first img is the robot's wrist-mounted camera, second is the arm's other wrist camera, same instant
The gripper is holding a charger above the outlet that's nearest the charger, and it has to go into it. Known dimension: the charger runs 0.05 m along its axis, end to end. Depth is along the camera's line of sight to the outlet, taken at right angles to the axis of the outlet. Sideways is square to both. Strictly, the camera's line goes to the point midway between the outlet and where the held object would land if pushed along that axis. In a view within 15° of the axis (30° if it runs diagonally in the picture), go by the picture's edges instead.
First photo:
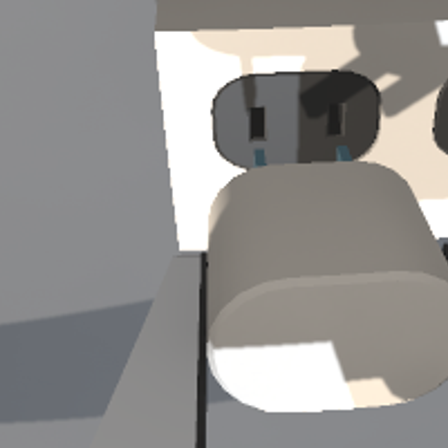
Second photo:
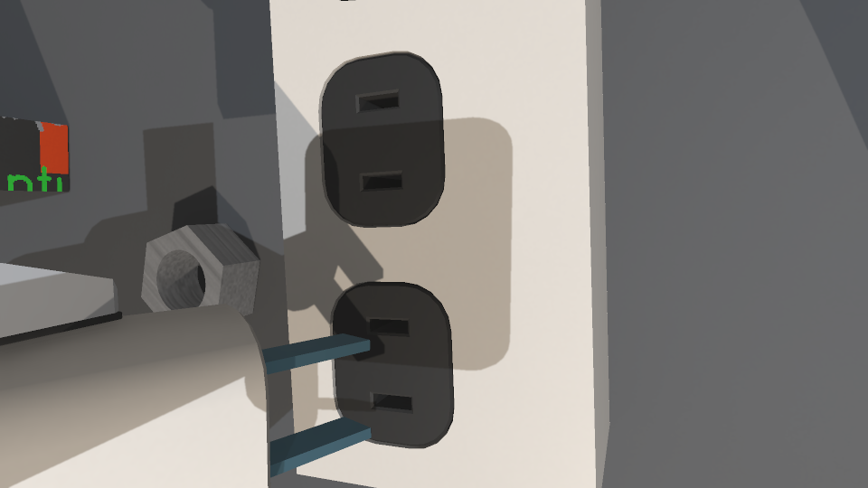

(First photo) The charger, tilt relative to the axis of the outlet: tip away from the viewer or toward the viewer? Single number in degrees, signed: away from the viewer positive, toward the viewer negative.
22

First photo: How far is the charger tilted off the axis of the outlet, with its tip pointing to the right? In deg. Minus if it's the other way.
-3

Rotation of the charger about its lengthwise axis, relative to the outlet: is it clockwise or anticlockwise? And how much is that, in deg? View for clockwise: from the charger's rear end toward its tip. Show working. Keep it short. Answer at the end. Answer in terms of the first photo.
Across its tip, its midline runs from [254, 167] to [346, 163]
Matched to the outlet, that would run from [254, 167] to [346, 162]
So it's rolled about 1° clockwise
So: clockwise, 1 degree
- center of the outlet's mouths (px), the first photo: [296, 123]
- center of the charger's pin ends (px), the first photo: [300, 165]
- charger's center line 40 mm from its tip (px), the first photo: [332, 301]
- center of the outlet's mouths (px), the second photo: [389, 364]
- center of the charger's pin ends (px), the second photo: [358, 383]
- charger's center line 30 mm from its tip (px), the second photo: [133, 449]
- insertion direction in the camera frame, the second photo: [0.36, -0.07, 0.93]
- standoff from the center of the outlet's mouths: 9.9 mm
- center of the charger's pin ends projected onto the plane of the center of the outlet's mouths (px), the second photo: [388, 364]
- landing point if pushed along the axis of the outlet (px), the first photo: [296, 122]

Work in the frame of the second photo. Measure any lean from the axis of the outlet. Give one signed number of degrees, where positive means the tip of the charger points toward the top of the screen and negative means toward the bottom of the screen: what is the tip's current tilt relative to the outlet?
-13
